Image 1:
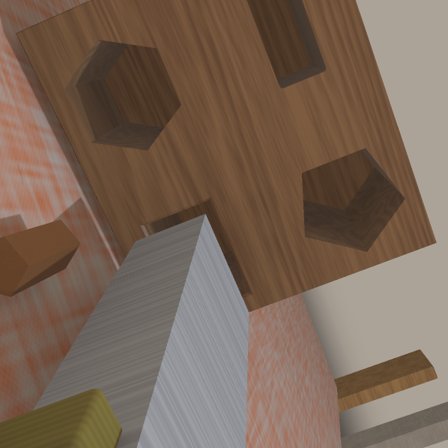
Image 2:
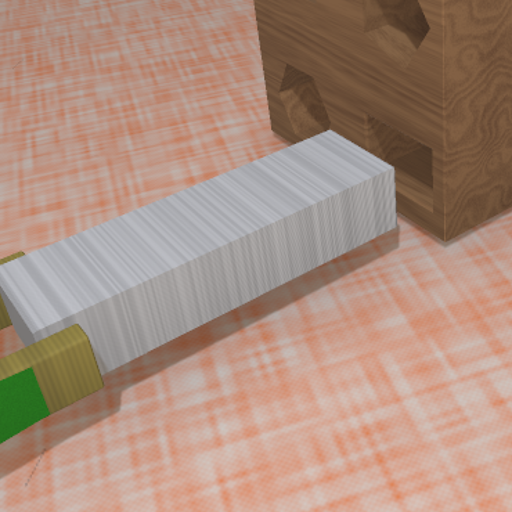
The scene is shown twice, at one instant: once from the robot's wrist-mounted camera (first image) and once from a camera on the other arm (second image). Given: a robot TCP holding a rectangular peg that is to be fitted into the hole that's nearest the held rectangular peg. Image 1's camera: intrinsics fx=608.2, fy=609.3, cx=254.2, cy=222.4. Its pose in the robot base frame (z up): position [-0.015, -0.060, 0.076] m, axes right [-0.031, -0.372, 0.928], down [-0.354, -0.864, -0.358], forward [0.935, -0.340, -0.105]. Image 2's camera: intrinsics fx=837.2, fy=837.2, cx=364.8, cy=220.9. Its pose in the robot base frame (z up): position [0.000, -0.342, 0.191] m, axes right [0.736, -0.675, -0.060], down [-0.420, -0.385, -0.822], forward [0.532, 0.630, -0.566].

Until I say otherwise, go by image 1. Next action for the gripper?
It's lined up and straight, so push it straight in.
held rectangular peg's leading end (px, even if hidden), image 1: (193, 276)
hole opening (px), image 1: (197, 260)
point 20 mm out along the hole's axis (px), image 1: (192, 280)
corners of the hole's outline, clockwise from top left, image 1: (143, 226), (209, 200), (249, 293), (186, 316)
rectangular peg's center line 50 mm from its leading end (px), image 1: (175, 345)
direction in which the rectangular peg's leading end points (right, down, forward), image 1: [0.00, -0.28, 0.96]
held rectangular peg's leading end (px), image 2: (365, 176)
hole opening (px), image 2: (397, 161)
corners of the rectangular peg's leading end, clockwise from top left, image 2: (335, 132), (394, 167), (397, 221), (339, 183)
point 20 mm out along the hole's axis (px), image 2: (356, 180)
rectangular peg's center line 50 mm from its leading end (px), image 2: (250, 228)
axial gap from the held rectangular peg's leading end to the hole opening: 15.6 mm
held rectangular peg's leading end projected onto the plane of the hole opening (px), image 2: (397, 161)
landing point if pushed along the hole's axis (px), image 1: (197, 260)
